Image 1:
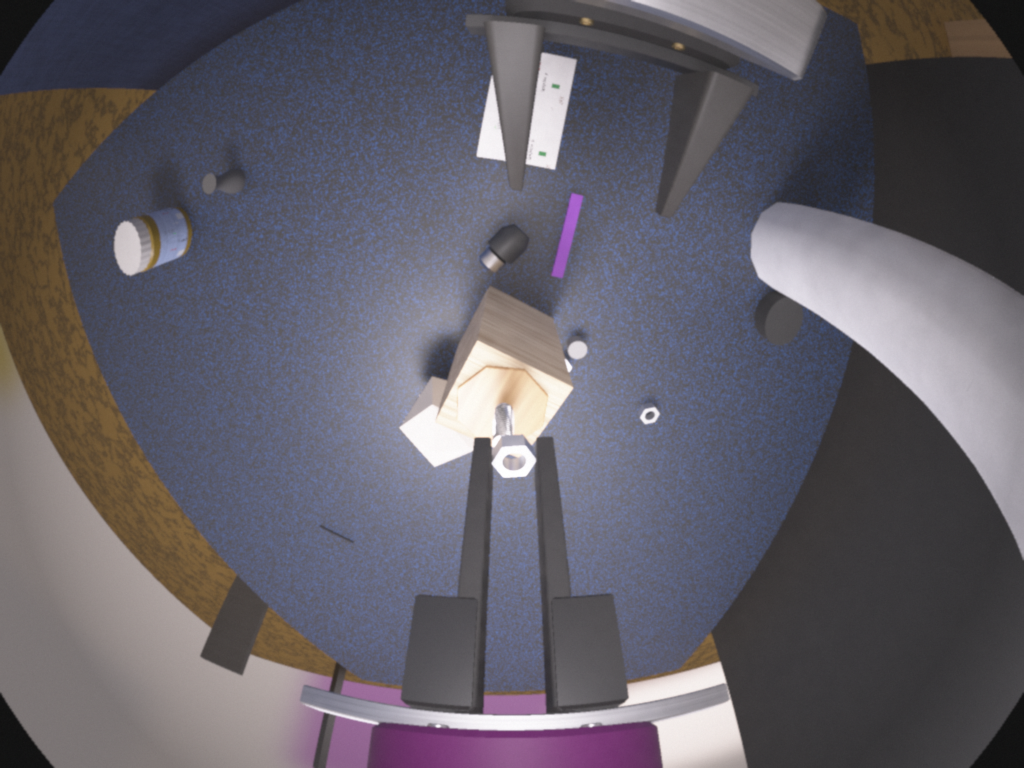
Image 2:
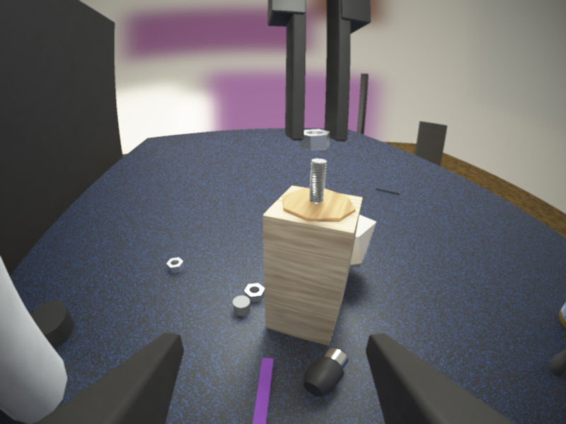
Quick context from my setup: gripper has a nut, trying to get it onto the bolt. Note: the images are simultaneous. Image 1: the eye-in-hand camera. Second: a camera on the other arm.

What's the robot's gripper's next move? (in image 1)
Swing the nut's rear end 5° left and 2° away from the camera, pivoting on its leading end. Move the nut 4.4 mm left and 4.9 mm away from the camera. Then push it straight on.
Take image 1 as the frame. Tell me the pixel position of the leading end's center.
(512, 449)
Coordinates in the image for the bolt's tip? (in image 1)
(502, 443)
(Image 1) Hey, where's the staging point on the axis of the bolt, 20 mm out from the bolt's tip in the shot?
(501, 473)
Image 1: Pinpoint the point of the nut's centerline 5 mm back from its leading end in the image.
(513, 456)
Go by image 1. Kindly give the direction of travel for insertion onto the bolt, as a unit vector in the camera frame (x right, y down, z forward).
[0.00, -0.50, 0.87]
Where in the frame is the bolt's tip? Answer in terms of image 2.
(319, 160)
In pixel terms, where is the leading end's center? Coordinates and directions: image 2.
(314, 146)
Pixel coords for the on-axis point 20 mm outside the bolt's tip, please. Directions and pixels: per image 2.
(321, 128)
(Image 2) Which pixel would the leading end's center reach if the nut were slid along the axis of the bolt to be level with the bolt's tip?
(313, 162)
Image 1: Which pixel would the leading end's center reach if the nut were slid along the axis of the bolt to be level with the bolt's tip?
(512, 435)
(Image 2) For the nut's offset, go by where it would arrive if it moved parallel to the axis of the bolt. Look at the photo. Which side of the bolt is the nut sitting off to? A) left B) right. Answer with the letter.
A
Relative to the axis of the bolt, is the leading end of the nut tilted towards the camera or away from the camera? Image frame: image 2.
away
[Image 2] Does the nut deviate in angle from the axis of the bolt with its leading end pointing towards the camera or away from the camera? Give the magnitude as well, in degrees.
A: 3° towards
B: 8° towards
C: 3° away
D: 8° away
C
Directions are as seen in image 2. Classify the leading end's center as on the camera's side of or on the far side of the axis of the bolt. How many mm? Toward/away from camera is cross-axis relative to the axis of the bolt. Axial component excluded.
camera's side, 5.8 mm
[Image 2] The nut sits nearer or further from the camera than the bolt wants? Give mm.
Nearer, 5.8 mm.
